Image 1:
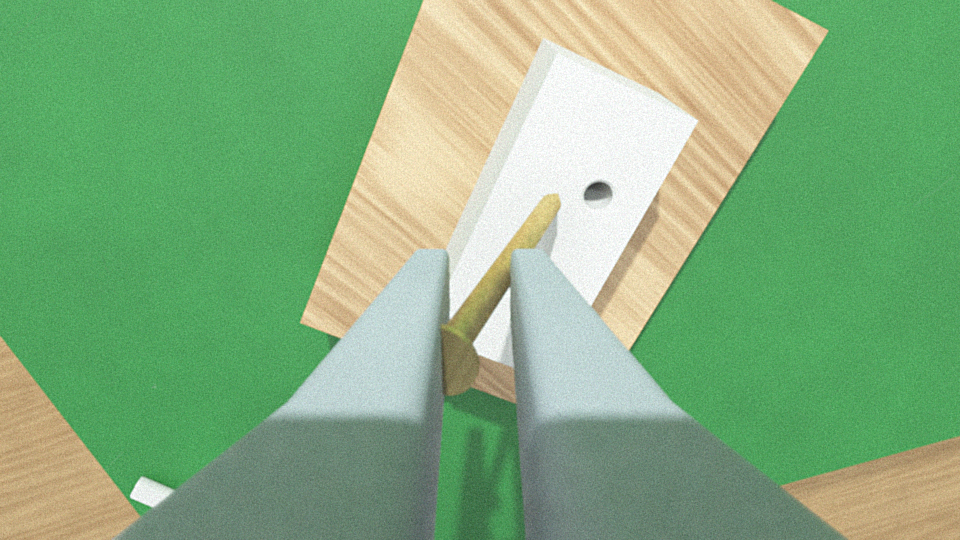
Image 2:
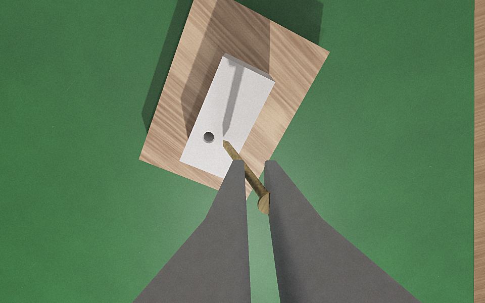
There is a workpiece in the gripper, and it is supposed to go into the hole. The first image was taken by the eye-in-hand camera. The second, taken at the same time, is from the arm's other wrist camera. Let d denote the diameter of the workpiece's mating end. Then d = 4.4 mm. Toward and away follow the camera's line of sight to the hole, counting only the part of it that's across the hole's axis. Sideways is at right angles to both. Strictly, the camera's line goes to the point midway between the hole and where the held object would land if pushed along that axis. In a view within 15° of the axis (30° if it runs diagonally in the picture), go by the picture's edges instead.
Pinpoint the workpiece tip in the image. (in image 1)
[557, 194]
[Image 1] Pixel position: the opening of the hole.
[598, 197]
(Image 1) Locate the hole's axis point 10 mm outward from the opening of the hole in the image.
[606, 212]
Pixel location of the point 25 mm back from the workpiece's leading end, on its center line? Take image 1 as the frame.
[528, 235]
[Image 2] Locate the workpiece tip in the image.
[223, 140]
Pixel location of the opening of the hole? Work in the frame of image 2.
[208, 137]
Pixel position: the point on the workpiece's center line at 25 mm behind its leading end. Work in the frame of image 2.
[235, 156]
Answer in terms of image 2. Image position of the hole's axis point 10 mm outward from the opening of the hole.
[206, 143]
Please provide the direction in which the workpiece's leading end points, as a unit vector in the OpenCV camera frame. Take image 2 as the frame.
[-0.32, -0.38, 0.87]
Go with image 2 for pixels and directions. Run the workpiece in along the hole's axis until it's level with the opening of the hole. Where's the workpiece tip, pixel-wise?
[223, 139]
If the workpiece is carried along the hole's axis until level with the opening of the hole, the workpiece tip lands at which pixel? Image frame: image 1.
[556, 191]
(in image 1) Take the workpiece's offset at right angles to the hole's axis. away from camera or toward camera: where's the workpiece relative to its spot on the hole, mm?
toward camera, 5.1 mm
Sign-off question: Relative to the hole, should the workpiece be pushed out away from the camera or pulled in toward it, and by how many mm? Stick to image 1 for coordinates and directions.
Out away from the camera, 5.1 mm
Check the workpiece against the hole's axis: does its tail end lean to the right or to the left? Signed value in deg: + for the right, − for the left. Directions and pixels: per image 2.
17.5
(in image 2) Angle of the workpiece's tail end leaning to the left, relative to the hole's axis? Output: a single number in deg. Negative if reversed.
-17.5
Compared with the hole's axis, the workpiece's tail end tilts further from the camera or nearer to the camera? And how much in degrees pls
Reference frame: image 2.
4.6 degrees nearer
